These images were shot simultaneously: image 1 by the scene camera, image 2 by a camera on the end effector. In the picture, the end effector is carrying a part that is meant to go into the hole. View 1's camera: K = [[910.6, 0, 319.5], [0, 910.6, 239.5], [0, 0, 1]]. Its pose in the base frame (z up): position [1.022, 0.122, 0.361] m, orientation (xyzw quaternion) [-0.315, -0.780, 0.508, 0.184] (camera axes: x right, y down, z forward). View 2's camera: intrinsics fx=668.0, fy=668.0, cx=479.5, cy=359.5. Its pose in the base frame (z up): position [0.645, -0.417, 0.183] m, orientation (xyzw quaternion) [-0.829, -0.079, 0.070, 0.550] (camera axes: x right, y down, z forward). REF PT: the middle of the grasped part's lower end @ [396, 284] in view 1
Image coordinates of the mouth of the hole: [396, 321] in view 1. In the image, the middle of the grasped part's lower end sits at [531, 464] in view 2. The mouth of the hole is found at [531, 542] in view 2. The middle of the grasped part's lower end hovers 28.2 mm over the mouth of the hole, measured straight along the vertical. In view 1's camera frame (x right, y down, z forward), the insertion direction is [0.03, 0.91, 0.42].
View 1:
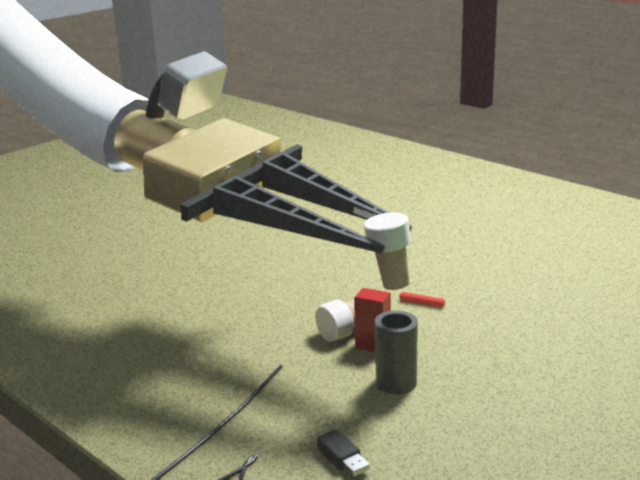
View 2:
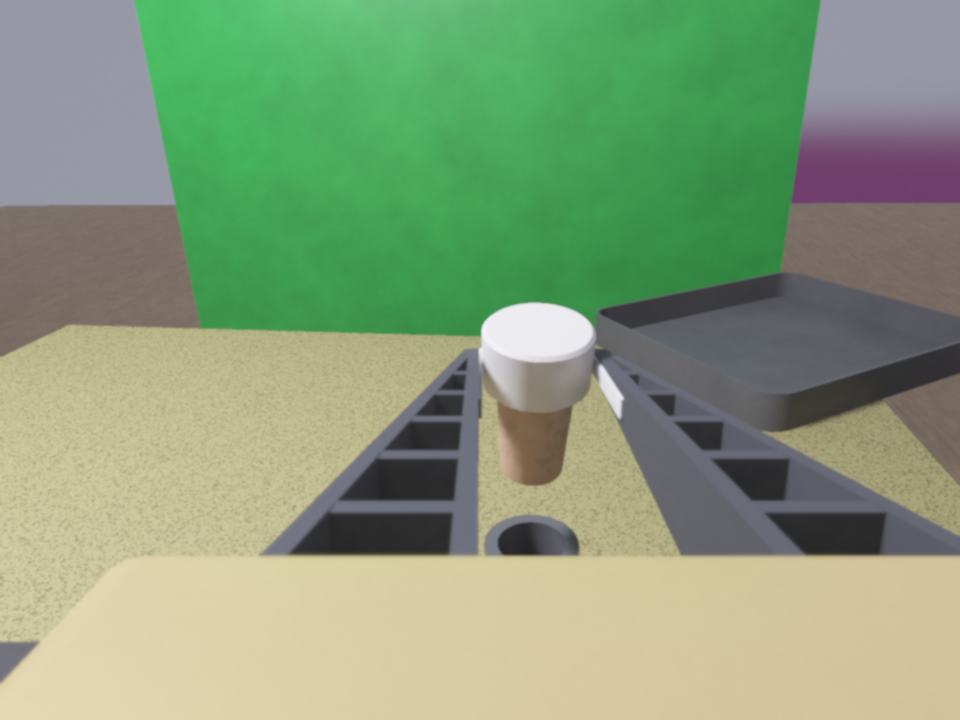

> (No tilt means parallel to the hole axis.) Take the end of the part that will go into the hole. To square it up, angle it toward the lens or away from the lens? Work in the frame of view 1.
Away from the lens

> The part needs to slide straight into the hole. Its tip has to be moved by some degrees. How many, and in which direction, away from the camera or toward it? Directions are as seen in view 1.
4 degrees, away from the camera.

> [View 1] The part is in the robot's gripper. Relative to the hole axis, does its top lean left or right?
left

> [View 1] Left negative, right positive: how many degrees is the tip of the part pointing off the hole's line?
9°
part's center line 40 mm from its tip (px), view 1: [386, 229]
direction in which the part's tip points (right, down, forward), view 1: [0.19, 0.92, 0.34]
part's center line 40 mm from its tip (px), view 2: [537, 348]
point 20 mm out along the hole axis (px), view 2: [531, 488]
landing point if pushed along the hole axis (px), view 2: [531, 542]
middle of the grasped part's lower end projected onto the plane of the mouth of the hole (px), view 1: [396, 321]

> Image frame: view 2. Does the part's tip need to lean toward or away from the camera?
It needs to lean toward the camera.
